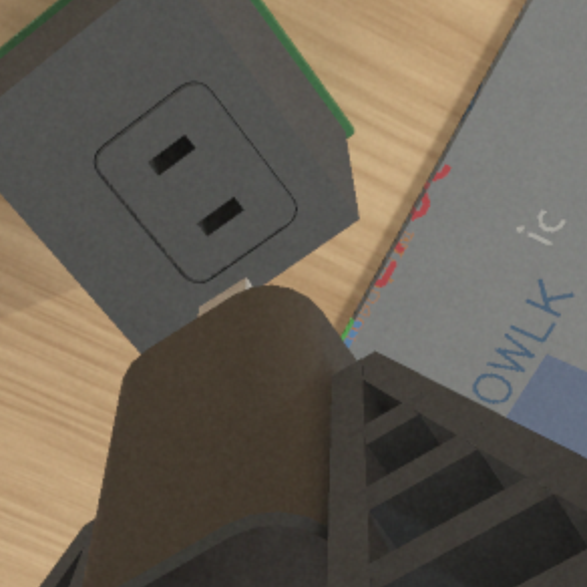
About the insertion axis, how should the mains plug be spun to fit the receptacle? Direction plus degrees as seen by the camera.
CCW 3°
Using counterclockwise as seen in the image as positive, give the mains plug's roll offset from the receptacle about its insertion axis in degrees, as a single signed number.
-3
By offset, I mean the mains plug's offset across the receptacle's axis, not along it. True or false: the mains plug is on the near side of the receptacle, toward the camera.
True
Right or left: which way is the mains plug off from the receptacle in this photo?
It's off to the right.
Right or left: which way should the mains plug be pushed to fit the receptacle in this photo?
It should be pushed to the left.
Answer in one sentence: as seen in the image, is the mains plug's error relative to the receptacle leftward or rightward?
Its error is rightward.
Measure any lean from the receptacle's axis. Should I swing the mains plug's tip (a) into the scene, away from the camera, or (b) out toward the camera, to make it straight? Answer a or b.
b
